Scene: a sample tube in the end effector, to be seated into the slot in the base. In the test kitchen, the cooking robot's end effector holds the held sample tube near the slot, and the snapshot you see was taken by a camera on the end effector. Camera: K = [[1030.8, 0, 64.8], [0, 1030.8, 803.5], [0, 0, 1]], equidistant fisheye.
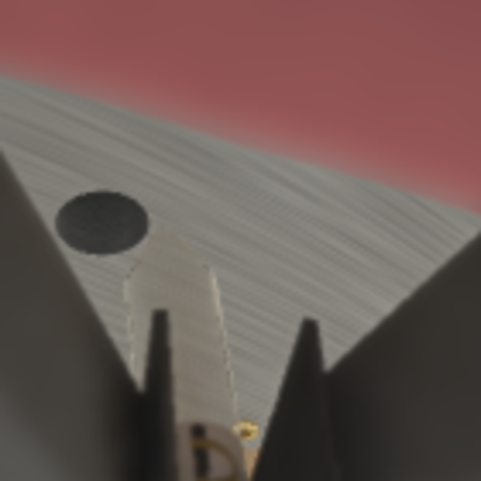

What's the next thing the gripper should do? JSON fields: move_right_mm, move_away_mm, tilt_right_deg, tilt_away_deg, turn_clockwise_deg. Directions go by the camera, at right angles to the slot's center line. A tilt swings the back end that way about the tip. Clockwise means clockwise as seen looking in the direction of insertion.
{"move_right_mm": -8.3, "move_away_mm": 12.2, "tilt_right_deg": -2, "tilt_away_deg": 5, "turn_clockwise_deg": 0}
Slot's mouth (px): (102, 224)
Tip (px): (164, 235)
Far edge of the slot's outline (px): (104, 255)
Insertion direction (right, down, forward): [0.00, -0.97, 0.24]
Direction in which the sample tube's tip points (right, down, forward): [-0.02, -0.95, 0.32]
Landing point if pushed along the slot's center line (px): (158, 161)
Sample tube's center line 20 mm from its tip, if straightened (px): (172, 352)
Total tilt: 5°
